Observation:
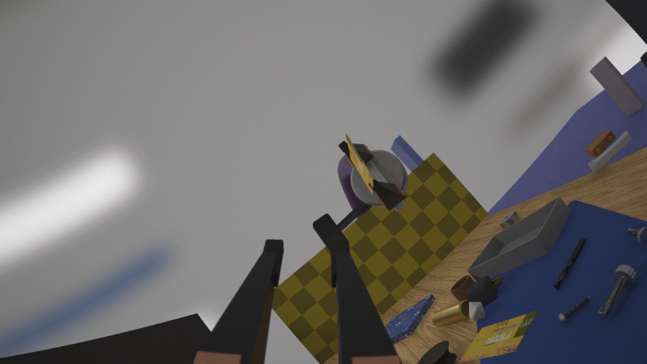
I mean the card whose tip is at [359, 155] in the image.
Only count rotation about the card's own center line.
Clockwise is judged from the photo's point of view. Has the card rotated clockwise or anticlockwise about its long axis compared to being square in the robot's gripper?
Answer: Clockwise
